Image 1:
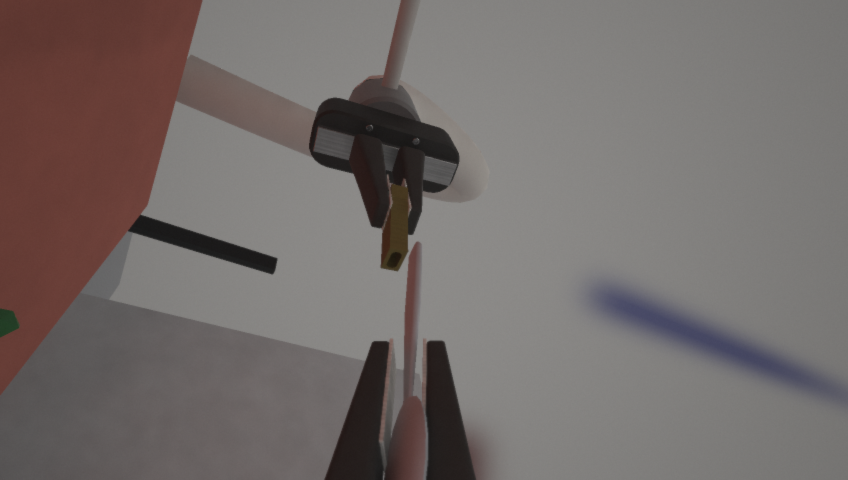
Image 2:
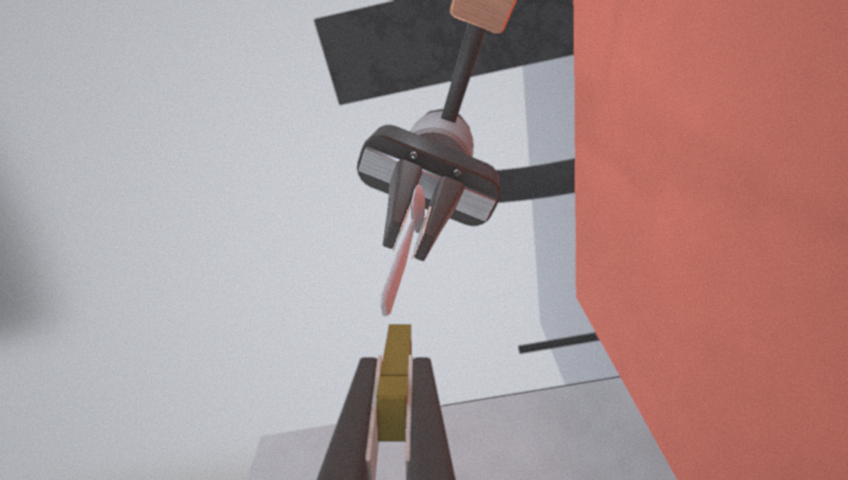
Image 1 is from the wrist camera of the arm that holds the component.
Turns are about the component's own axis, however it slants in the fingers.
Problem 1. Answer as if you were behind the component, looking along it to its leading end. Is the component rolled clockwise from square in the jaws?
Yes

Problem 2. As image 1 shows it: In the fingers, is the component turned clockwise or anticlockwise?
Clockwise

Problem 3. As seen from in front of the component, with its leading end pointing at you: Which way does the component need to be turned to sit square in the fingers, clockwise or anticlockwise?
Clockwise

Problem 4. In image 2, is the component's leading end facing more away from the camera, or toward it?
Toward

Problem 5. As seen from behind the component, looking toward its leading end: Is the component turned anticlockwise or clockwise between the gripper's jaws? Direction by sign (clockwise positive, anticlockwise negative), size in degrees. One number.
26
